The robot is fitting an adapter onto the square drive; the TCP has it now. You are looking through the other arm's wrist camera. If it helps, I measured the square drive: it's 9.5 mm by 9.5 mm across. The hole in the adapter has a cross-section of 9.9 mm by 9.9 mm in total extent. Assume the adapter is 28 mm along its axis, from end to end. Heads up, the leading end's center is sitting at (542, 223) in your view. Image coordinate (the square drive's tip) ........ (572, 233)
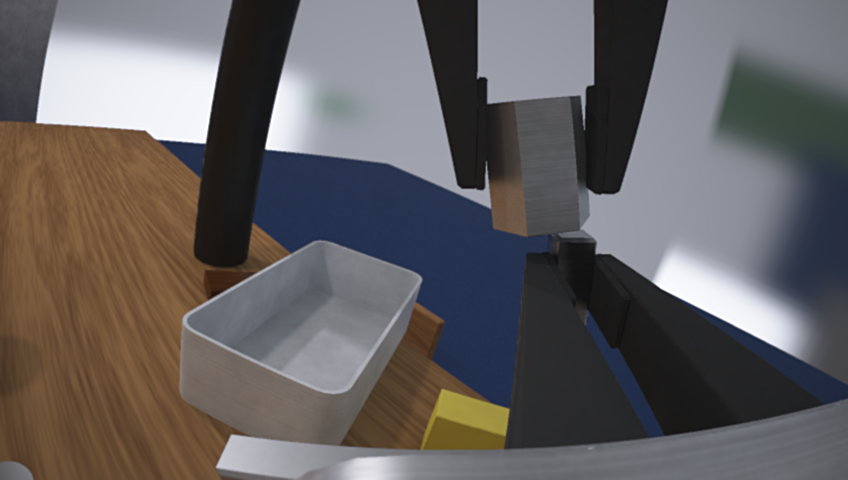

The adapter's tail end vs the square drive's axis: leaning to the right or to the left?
Left
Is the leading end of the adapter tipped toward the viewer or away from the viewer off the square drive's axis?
Away
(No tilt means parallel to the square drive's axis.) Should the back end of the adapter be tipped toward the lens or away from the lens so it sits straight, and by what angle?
Away from the lens, 3°
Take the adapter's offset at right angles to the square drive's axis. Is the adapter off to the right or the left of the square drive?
It's off to the left.
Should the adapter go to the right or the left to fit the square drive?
It should go to the right.
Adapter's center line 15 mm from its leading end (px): (537, 158)
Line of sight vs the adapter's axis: 75 deg
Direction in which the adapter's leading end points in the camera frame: [0.13, 0.95, 0.27]
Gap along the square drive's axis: 1.8 mm
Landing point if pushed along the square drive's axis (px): (542, 230)
